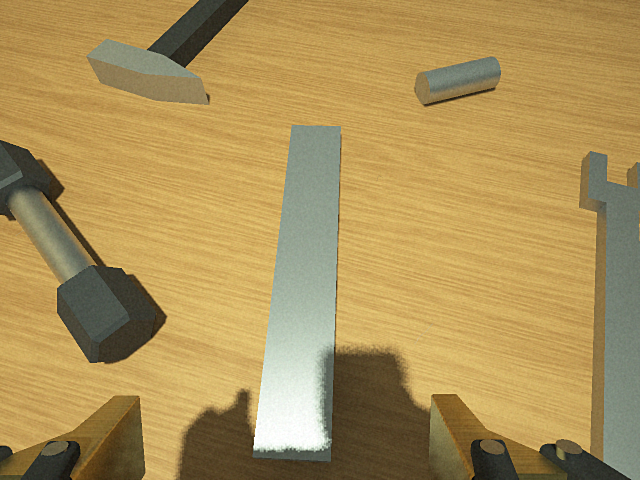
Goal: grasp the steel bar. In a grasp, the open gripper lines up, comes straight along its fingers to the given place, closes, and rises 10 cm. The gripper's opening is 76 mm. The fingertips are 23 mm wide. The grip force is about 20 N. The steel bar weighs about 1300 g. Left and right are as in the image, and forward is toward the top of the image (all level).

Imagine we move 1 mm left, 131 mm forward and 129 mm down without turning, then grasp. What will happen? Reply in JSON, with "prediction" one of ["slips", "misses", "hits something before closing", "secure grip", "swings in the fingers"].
{"prediction": "secure grip"}
